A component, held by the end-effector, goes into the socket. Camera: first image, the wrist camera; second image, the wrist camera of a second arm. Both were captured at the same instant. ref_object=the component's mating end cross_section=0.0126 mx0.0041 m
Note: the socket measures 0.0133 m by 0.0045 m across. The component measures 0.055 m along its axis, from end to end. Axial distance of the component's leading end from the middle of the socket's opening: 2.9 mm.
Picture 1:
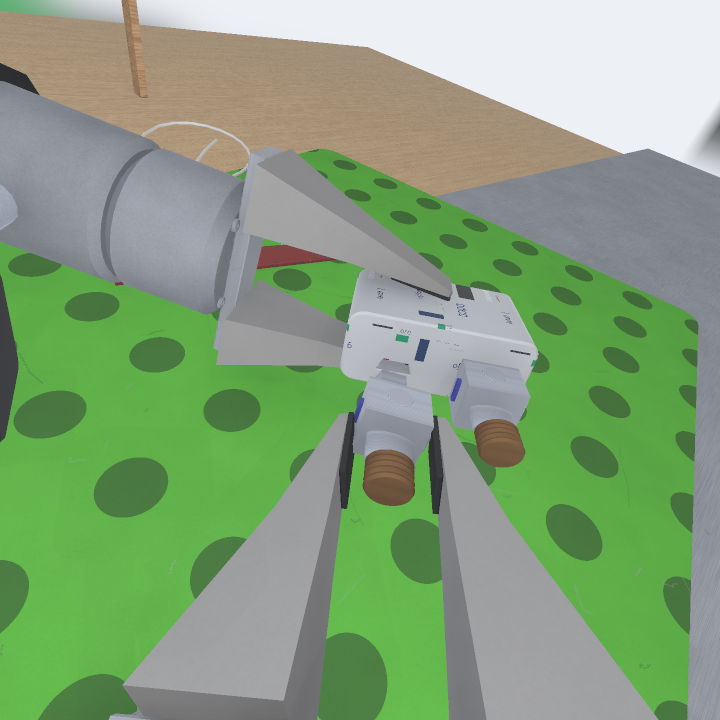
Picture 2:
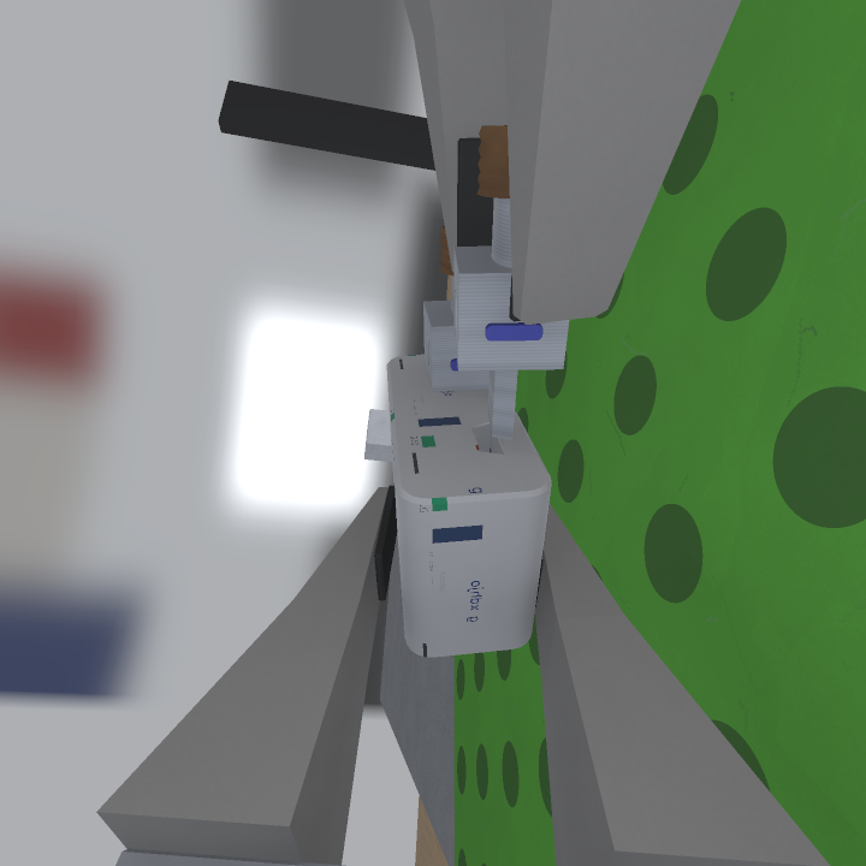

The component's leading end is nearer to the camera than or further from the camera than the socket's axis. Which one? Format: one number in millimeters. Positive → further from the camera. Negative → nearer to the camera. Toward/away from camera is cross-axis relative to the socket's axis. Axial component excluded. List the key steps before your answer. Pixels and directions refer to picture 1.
Picture 1: tip at (392, 376), socket at (394, 367)
Picture 2: tip at (499, 425), socket at (487, 437)
Let g be the gap along the axis, d the offset away from picture 1's camera, and s the offset to the right in picture 1
s ≈ -0.5 mm
In picture 1 it looks 3.6 mm out along the axis: 0.55 g + 0.83 d = 3.6
In picture 2 it looks 2.8 mm out along the axis: 0.86 g + 0.21 d + 0.47 s = 2.8
Solving: g = 2.9 mm, d = 2.4 mm
=> 2.4
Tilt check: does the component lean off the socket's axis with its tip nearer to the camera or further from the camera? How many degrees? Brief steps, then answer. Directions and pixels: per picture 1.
If it were straight, the component would be seen about 35° from end-on
It's seen about 34° from end-on
Its rear end leans 35 - 34 = 1° nearer to the camera, so its tip points further from the camera
=> Further, 1°
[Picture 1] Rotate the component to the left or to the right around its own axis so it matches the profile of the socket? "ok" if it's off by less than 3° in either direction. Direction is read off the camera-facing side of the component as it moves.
Left
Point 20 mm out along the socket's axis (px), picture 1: (393, 399)
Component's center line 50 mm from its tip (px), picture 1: (389, 477)
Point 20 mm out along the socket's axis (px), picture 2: (491, 350)
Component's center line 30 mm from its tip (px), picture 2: (507, 284)
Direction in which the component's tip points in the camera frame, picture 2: [0.02, 0.86, 0.52]
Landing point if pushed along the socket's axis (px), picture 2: (498, 437)
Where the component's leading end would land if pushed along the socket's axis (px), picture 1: (392, 372)
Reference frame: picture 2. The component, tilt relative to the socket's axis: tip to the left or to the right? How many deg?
0°
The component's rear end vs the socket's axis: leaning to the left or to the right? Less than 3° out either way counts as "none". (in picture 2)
none
